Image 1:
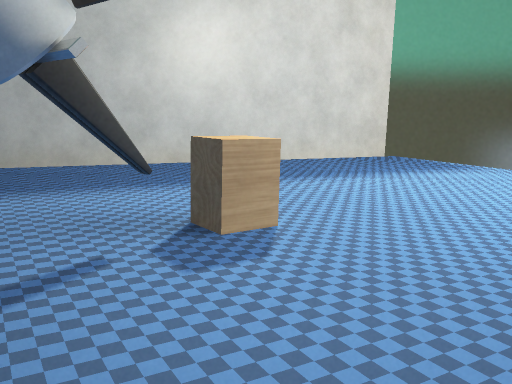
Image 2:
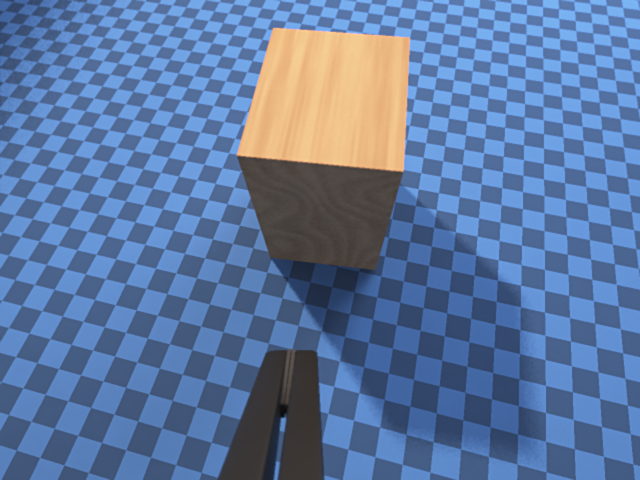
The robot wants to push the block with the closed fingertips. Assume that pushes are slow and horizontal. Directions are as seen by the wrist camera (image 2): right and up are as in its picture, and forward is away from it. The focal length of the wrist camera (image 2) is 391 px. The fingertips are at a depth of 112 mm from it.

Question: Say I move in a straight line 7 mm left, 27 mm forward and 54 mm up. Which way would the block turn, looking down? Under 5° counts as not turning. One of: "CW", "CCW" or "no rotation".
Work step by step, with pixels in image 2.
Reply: The push goes from [291, 355] to [277, 179].
In image 2, it goes mostly up.
The center of mass is at [330, 163]. Projected to the push's height, it's at [330, 143].
The push's line passes left of the center of mass.
Pushing up, left of the center of mass, turns it clockwise.
Answer: CW

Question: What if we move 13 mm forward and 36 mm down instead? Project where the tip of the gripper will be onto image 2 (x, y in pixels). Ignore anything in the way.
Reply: [294, 456]

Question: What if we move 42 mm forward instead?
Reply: [299, 323]

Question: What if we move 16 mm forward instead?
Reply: [295, 340]

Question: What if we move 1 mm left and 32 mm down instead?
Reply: [288, 467]
